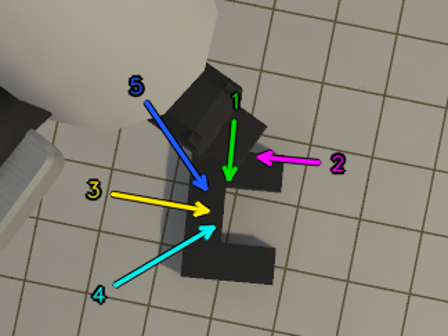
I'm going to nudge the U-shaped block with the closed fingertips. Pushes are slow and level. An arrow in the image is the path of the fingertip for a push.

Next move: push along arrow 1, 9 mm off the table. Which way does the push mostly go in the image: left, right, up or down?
down

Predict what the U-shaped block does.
It slides along with almost no turn.
